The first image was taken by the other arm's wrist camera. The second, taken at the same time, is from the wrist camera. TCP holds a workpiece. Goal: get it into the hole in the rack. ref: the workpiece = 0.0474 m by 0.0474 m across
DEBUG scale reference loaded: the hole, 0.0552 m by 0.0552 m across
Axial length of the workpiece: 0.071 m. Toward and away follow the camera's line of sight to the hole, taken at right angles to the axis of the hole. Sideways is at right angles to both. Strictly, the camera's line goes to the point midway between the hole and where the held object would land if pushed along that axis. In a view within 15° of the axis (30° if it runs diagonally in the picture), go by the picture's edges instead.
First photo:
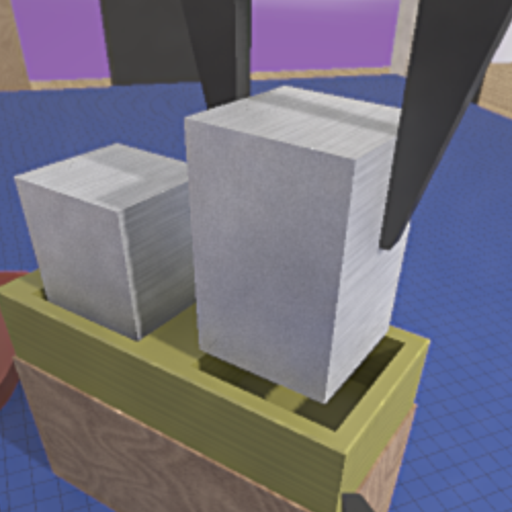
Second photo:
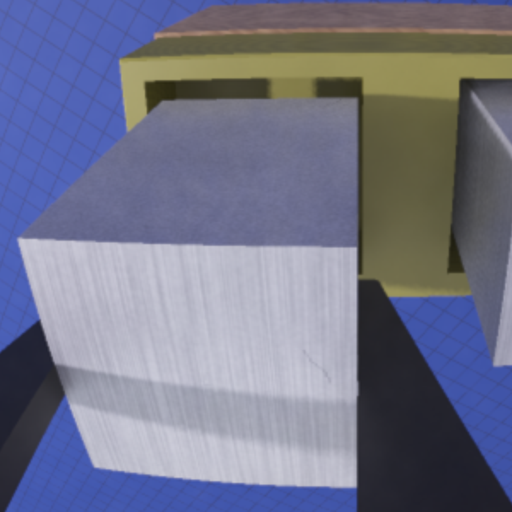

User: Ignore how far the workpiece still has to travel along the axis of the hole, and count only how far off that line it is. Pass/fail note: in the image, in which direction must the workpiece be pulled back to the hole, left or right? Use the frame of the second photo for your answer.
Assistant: Left
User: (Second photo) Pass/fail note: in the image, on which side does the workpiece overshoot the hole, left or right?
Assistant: Right
